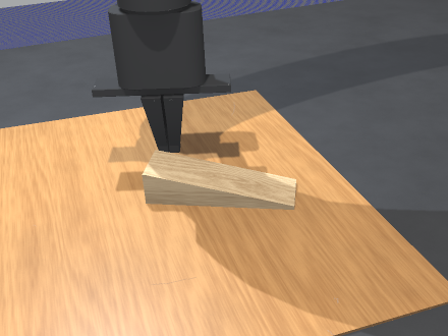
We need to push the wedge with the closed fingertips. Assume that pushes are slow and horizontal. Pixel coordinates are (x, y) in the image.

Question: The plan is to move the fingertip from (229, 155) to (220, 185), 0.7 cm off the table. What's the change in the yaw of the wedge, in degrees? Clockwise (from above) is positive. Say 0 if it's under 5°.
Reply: 24
